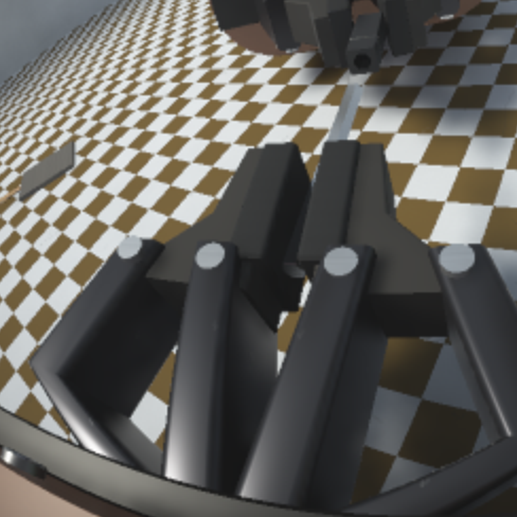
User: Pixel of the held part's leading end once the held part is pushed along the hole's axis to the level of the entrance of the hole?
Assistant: [359, 73]
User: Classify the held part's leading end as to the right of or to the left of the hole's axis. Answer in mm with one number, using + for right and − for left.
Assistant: 0
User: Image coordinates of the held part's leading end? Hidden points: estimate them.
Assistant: [354, 89]
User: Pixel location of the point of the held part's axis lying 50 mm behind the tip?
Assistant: [295, 265]
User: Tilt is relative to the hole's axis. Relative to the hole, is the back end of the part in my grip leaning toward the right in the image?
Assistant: No
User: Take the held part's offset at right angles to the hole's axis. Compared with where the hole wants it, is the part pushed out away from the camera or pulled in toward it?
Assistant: Pushed out
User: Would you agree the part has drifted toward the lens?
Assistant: No
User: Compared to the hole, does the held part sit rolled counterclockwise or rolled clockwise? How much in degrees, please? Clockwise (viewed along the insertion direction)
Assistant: Can't tell exactly from this view: probably between 13 deg clockwise and 19 deg counterclockwise. A closer look or another angle would help.
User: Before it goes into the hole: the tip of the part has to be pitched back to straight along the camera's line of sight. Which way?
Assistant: Away from the lens
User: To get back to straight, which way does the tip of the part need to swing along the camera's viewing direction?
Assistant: Away from the camera
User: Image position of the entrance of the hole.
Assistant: [362, 61]
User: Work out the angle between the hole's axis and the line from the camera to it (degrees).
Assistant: 29 deg
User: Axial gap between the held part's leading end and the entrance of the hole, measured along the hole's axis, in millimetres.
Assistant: 8 mm
